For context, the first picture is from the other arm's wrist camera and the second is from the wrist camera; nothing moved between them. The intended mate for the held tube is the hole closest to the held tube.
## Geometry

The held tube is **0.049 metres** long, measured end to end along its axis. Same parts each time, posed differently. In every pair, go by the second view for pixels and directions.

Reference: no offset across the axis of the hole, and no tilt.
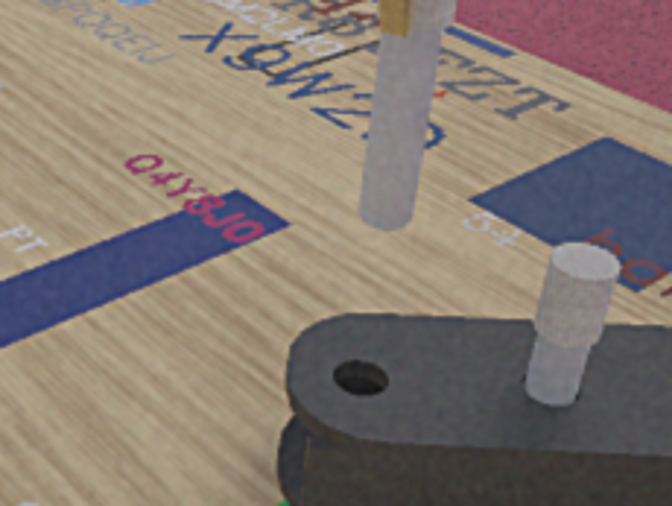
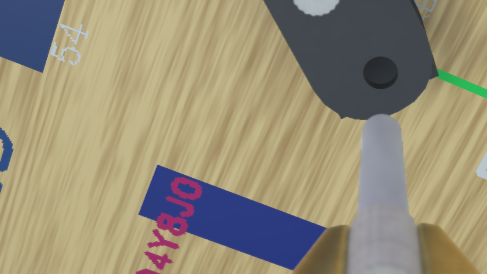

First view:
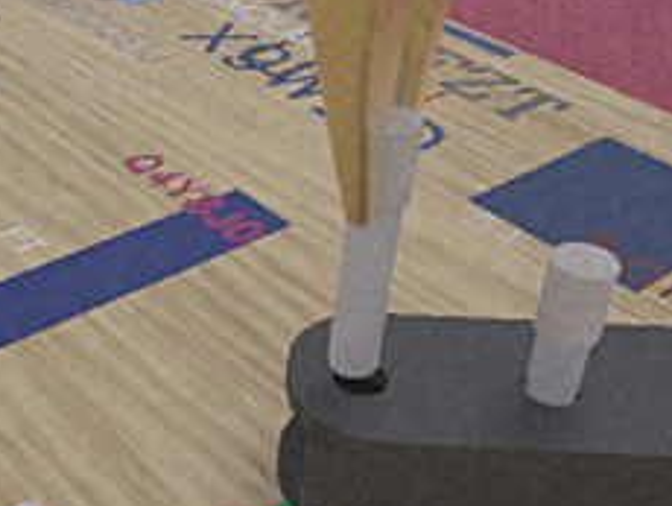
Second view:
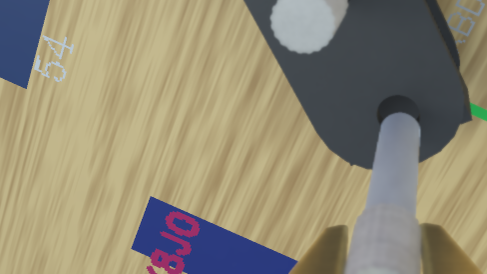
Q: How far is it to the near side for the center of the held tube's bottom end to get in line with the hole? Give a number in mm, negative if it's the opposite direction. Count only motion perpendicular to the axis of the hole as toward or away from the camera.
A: 1.6
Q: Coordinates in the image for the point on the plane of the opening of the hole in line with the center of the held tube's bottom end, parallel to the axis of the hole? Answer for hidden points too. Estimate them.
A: (401, 121)

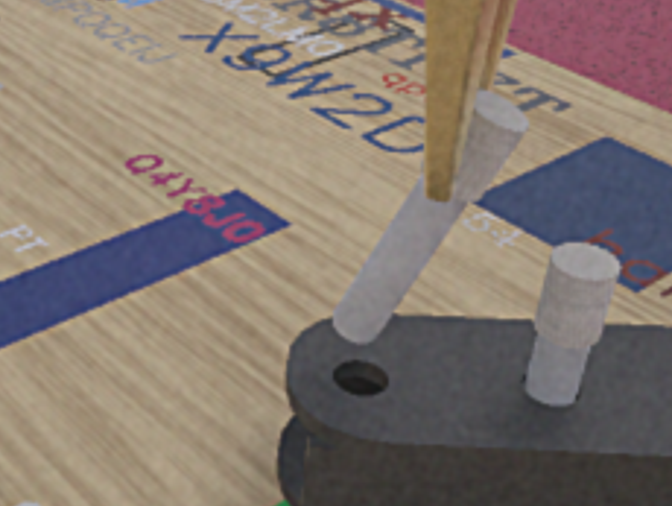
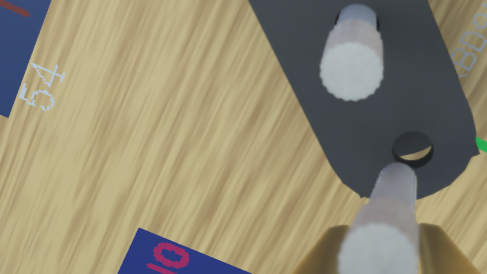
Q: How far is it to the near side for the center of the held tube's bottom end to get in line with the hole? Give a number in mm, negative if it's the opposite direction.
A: 3.3
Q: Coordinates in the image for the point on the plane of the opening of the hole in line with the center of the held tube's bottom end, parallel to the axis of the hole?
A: (396, 163)

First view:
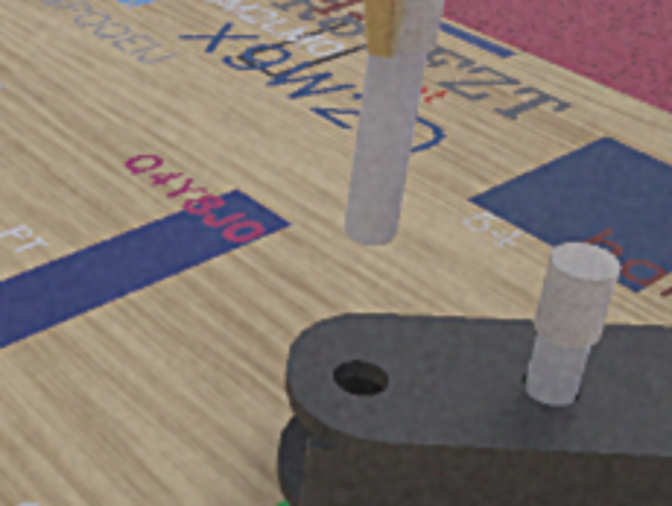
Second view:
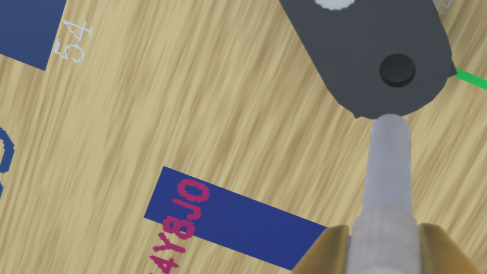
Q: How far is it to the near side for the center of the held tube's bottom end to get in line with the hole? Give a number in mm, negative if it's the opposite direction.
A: 2.6
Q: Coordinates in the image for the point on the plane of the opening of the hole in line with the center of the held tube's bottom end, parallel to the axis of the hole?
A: (388, 80)
